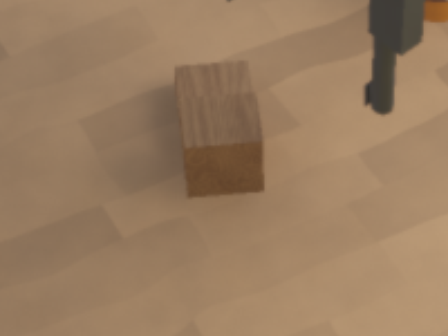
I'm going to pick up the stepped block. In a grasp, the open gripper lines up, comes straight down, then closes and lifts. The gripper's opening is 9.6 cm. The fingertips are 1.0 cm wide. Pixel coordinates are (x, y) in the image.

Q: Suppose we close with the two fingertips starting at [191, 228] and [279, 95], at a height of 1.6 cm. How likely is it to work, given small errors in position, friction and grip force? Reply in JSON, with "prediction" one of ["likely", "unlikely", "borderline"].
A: {"prediction": "likely"}
